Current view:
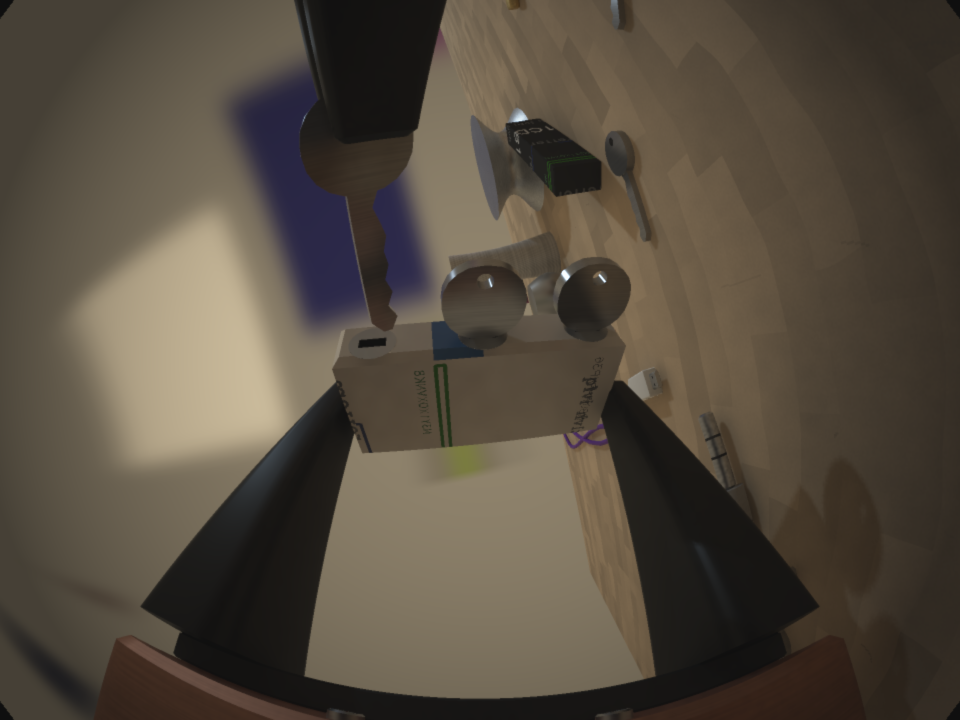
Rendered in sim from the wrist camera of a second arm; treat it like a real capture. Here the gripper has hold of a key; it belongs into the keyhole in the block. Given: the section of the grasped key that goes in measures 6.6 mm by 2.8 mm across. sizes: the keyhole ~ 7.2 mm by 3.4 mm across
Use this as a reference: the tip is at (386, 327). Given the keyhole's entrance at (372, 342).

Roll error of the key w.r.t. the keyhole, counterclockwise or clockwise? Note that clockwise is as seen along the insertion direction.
Counterclockwise

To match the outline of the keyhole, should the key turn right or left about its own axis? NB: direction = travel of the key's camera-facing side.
Left

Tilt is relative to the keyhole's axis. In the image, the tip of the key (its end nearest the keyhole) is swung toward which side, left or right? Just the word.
right

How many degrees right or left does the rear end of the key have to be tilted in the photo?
2° right.

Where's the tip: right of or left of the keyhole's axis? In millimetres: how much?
Right, 4.2 mm

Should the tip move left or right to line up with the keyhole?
Left

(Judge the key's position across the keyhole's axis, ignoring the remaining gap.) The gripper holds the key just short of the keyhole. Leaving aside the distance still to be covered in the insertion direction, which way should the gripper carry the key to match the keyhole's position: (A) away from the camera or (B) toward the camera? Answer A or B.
A

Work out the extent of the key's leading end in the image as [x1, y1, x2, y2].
[381, 323, 392, 331]

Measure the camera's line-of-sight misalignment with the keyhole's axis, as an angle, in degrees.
53°

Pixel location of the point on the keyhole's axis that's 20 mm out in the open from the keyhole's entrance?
(358, 272)

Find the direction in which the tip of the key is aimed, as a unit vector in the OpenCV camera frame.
[0.02, 0.76, 0.65]

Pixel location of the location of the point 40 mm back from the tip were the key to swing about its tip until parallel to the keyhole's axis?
(363, 144)

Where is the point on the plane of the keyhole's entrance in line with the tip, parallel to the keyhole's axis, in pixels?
(392, 356)

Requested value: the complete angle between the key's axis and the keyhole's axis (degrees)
2°
